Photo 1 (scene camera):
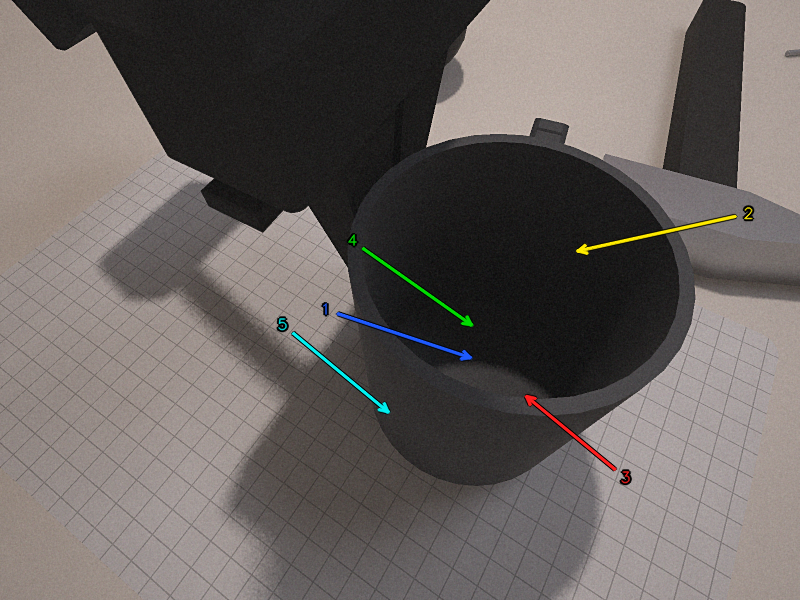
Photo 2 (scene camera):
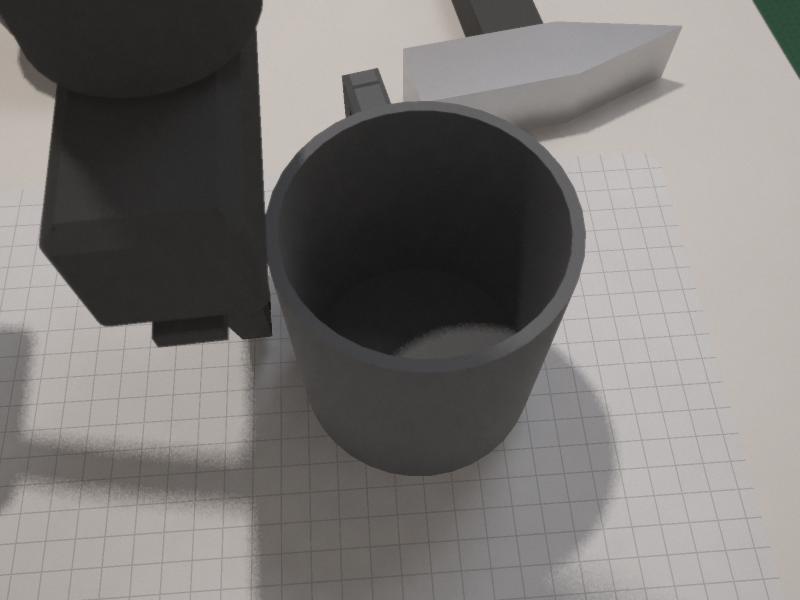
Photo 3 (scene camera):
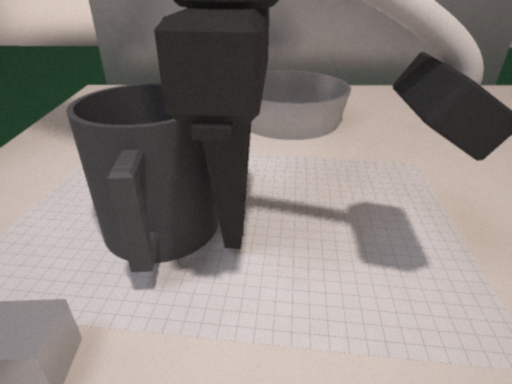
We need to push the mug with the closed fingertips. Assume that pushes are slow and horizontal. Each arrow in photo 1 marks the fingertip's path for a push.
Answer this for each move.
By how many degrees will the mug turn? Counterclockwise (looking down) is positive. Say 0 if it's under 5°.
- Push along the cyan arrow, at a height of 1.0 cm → 14
